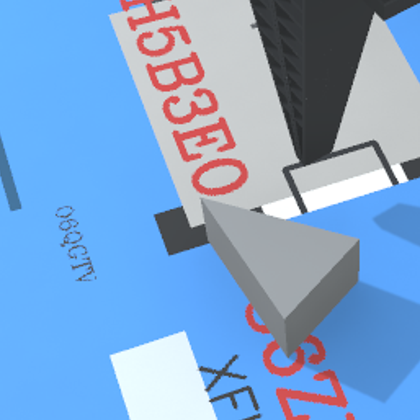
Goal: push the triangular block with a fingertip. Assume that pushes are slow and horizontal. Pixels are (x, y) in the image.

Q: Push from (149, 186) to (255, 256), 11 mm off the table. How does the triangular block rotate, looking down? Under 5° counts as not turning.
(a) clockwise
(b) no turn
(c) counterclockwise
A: b
